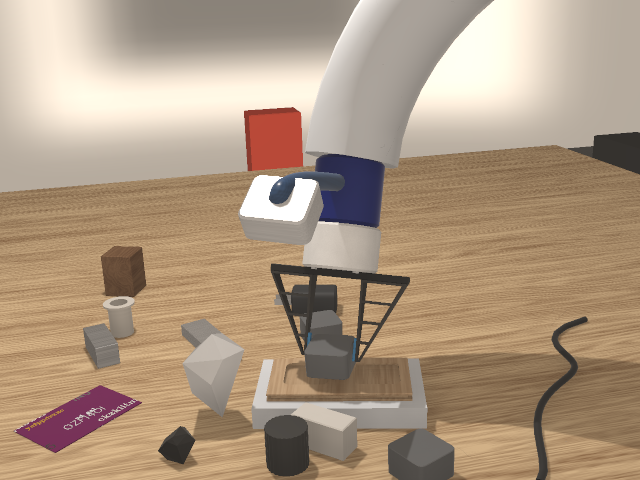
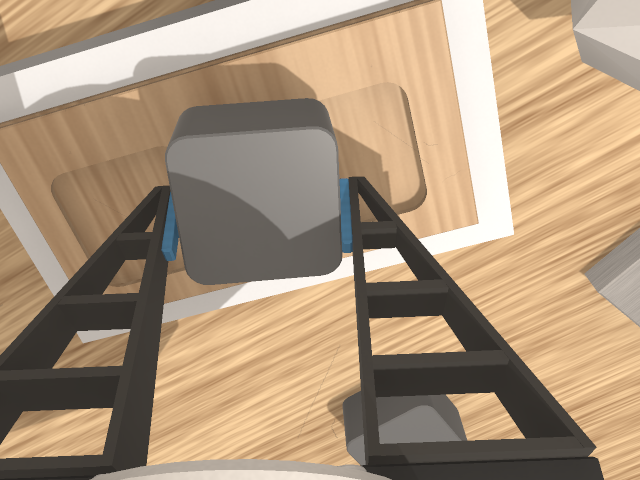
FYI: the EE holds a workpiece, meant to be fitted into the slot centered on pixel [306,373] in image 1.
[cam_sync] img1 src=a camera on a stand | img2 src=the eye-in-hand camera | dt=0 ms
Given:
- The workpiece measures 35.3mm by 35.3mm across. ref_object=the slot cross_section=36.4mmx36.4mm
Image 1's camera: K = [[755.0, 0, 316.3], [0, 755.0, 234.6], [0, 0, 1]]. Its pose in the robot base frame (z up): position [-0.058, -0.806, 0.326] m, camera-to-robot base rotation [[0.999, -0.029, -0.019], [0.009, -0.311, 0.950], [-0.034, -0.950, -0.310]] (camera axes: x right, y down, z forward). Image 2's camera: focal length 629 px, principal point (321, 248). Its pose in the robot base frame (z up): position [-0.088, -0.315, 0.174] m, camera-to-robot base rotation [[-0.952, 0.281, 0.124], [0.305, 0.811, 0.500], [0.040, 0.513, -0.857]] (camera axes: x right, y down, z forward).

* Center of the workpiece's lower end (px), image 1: (331, 368)
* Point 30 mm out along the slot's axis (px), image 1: (305, 340)
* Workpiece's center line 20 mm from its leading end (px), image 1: (330, 346)
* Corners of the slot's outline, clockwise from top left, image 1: (286, 363), (329, 362), (328, 384), (282, 384)
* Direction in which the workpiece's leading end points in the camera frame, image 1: [0.08, 0.94, 0.33]
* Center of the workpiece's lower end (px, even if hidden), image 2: (259, 173)
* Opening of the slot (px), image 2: (348, 164)
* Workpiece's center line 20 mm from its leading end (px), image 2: (258, 208)
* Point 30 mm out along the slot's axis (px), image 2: (359, 219)
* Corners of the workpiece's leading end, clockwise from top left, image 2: (176, 109), (326, 98), (332, 230), (198, 241)
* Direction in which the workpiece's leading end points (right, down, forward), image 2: [-0.08, -0.48, 0.87]
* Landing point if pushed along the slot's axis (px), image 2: (260, 158)
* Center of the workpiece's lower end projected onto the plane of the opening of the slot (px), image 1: (332, 377)

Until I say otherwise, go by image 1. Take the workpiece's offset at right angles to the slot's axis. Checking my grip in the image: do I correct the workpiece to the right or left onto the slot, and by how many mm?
Left, 21 mm

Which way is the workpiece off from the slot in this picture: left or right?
right

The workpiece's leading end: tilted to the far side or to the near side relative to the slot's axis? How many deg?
Far side, 1 deg

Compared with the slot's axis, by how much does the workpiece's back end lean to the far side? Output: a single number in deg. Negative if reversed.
-1

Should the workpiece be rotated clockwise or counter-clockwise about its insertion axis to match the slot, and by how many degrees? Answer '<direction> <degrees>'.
counter-clockwise 13

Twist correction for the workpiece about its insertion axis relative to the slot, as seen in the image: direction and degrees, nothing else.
counterclockwise 13°

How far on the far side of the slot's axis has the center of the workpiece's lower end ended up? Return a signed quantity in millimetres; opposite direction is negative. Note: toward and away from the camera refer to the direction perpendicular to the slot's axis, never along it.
-9

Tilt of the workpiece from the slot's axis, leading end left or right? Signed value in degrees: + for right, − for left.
3

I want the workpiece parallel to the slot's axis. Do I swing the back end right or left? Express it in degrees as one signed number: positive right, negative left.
3

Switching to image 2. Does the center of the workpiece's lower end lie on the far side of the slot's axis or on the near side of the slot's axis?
Near side

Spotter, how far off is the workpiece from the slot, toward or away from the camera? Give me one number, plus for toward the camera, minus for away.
+2 mm
